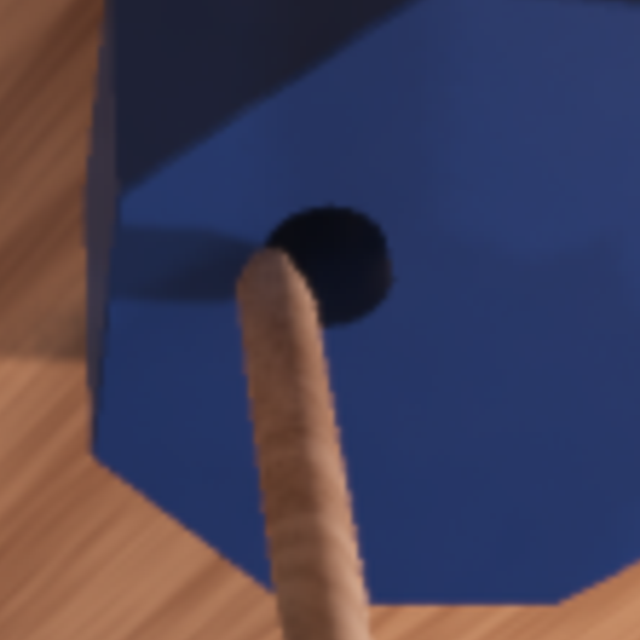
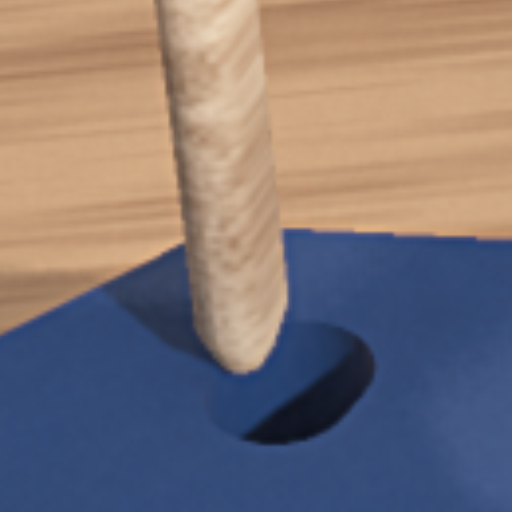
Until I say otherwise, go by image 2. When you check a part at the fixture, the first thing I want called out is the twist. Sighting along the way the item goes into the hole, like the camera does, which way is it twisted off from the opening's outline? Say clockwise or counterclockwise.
counterclockwise

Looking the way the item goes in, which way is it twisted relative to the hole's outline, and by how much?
Counterclockwise, 8°

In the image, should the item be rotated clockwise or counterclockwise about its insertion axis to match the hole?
clockwise

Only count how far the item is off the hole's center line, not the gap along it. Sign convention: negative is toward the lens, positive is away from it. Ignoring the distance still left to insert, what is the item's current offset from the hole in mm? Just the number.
4.2

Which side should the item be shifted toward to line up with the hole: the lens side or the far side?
the lens side

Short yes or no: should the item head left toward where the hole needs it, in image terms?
No

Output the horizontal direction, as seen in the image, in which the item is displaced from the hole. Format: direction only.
left

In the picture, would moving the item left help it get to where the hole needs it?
No
